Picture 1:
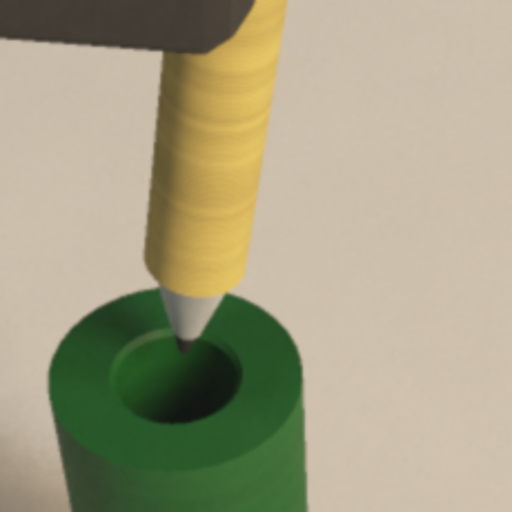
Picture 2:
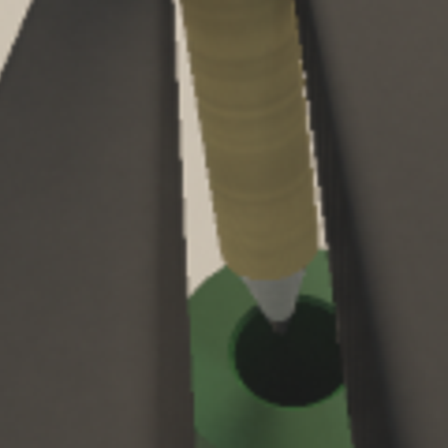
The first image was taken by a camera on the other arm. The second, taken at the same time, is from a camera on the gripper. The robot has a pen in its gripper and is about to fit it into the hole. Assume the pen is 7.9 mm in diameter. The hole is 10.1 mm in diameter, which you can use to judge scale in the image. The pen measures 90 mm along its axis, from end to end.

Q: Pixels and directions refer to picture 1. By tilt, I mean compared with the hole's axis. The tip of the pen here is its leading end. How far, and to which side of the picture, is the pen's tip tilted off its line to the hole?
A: 9° to the left

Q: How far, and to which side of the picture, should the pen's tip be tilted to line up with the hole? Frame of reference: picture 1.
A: 9° to the right

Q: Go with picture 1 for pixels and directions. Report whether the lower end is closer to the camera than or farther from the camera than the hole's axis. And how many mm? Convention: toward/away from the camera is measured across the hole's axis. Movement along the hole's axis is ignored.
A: 0.6 mm farther

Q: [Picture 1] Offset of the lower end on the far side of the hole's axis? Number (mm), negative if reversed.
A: 0.6

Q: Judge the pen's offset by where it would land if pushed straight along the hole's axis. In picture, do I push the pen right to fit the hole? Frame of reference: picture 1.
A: No

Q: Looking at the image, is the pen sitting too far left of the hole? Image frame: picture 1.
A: No

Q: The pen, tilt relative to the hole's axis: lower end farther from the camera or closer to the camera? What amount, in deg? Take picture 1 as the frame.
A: 2° farther

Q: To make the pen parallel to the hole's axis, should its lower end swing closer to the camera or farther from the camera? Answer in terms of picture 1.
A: closer
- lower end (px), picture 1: (183, 350)
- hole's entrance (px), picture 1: (175, 375)
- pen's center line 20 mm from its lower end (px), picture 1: (207, 160)
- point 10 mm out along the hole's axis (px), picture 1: (165, 285)
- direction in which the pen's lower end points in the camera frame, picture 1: [-0.20, 0.54, 0.82]
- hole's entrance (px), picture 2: (293, 349)
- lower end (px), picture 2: (281, 330)
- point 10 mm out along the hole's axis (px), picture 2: (290, 279)
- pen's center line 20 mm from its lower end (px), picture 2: (257, 146)
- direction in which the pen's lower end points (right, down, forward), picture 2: [0.08, 0.84, 0.54]
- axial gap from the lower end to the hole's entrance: 2.2 mm
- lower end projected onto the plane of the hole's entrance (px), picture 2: (282, 345)
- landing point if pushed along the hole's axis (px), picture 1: (185, 369)
